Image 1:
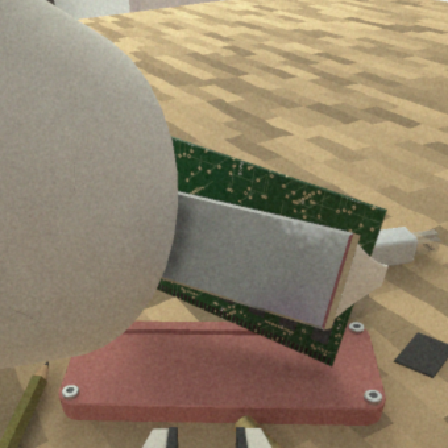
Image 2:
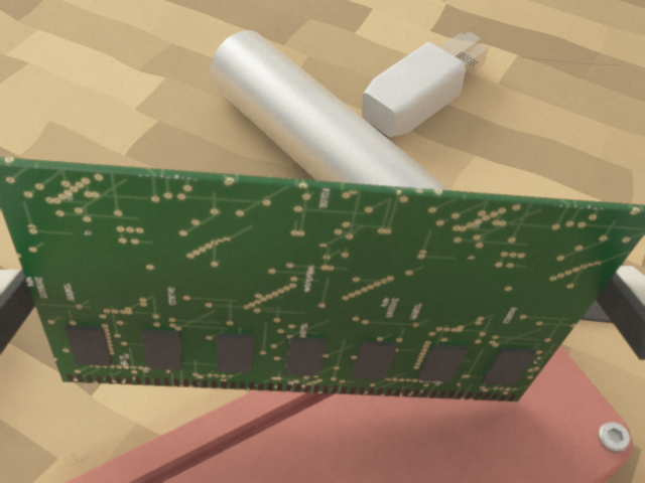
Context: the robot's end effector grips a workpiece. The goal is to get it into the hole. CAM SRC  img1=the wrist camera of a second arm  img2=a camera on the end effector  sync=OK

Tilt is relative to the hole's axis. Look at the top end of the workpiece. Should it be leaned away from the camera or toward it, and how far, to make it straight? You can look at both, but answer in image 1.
Away from the camera, 2 degrees
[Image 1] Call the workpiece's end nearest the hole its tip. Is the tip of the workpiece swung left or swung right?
It's swung left.
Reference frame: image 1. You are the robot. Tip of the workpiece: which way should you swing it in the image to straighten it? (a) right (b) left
a
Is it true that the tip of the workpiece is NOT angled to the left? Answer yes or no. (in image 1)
no
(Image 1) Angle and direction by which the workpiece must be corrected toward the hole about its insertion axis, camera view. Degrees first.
28° counterclockwise
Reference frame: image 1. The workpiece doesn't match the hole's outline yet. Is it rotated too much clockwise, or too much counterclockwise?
It's rotated too much clockwise.
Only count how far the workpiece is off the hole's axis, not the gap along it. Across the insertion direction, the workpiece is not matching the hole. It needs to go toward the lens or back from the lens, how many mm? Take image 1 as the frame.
Toward the lens, 1 mm.
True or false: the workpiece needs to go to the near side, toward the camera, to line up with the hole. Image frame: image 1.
True
